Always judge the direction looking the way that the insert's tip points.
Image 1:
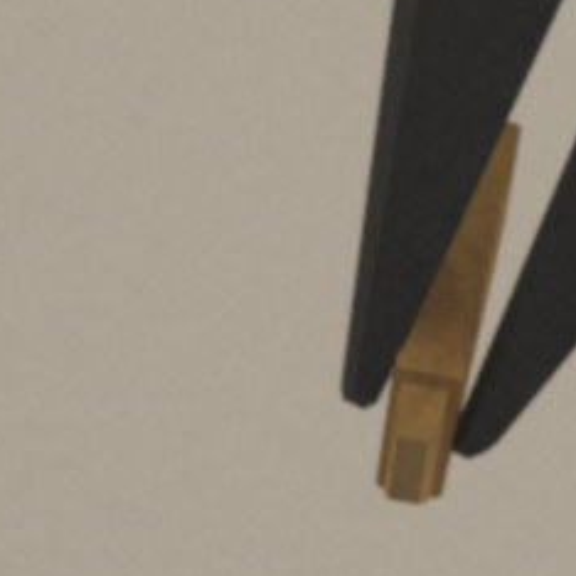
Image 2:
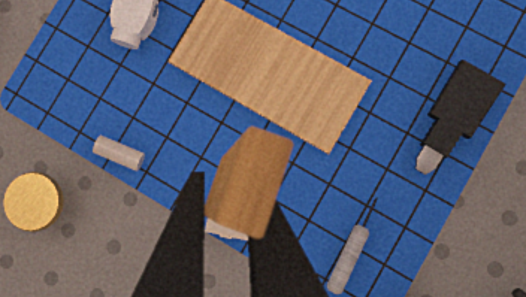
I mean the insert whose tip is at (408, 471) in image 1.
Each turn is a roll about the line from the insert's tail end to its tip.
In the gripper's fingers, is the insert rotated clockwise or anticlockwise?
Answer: Clockwise
